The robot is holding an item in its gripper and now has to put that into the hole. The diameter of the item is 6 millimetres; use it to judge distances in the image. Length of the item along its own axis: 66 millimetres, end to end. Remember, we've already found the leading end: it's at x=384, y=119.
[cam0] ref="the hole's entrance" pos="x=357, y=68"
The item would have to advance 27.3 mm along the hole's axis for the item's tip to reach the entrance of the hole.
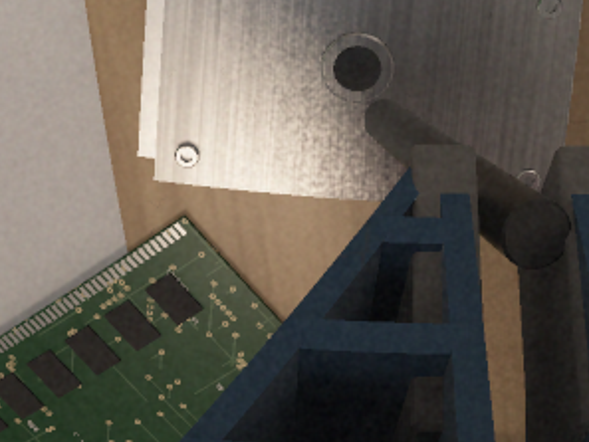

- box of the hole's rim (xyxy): [333, 45, 381, 91]
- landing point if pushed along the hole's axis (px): x=377, y=68

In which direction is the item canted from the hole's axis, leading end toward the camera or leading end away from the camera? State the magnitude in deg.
away, 9 degrees
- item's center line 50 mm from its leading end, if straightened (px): x=405, y=279

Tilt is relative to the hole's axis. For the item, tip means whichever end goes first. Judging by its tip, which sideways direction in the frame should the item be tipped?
Right

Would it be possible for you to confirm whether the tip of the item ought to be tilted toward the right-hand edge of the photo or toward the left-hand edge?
It ought to be tilted toward the right-hand edge.
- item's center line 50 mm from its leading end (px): x=484, y=195
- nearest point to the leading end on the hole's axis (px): x=360, y=120
